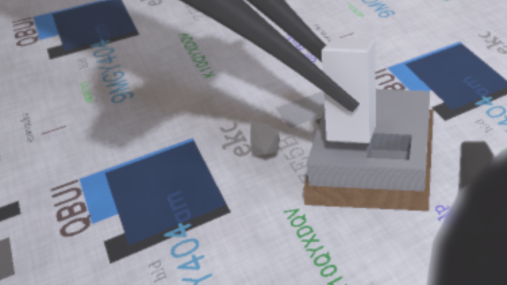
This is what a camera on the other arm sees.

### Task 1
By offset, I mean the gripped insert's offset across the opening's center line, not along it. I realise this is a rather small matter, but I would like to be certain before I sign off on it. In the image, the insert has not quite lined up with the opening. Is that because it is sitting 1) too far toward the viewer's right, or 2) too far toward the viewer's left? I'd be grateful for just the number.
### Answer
2
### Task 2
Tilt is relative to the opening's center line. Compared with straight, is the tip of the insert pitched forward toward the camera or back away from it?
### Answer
The tip is pitched forward toward the camera.
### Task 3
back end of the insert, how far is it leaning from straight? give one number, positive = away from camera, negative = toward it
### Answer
+11°
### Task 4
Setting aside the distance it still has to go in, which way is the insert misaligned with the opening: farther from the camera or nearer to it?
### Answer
Farther
